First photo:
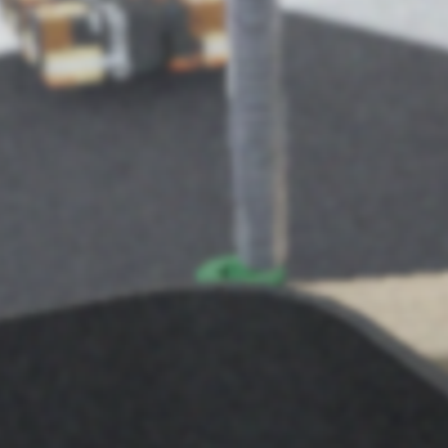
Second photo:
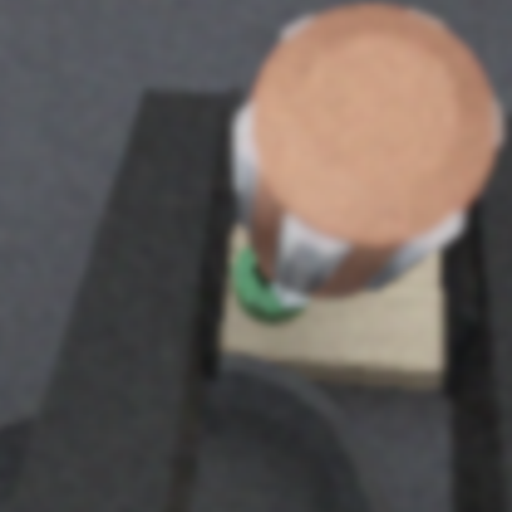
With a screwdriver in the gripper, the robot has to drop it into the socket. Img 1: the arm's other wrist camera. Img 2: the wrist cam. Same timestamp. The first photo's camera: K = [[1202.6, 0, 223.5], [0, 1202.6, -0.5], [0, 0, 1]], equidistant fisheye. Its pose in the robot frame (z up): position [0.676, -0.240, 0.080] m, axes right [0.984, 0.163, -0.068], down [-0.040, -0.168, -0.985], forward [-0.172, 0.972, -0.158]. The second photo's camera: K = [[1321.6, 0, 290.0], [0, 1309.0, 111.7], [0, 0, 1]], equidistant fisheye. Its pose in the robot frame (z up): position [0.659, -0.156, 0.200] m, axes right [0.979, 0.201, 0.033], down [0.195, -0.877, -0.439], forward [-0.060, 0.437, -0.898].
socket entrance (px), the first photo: (240, 270)
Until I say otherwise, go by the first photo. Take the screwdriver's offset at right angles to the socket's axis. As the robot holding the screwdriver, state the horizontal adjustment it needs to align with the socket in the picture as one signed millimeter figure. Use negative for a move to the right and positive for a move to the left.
+2.9 mm
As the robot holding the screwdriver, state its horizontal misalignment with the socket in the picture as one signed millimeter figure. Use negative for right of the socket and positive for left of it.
-2.9 mm
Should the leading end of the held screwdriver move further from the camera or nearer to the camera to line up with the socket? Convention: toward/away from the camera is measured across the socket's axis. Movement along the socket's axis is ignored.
further
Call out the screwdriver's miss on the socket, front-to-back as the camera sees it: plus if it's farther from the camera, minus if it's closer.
-3.0 mm
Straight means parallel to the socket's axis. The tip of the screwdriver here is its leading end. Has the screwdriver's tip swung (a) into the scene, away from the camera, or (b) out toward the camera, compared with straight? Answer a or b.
a
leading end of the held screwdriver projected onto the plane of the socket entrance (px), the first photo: (263, 277)
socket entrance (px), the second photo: (274, 270)
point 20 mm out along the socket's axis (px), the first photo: (230, 124)
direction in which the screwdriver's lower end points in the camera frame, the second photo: [-0.05, 0.23, 0.97]
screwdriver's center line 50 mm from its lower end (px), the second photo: (318, 237)
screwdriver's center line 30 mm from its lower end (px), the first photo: (254, 47)
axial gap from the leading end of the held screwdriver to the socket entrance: 0.0024 m
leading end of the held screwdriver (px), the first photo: (261, 260)
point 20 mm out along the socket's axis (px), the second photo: (277, 220)
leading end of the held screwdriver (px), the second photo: (294, 285)
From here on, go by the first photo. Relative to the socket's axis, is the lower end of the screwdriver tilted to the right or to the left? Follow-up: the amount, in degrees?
left, 1°
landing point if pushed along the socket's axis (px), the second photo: (293, 291)
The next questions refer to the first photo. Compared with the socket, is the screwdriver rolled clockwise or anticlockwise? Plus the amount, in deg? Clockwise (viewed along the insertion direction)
Hard to tell from this view: somewhere between 8° clockwise and 20° anticlockwise. I'd look again from closer, or from another side.
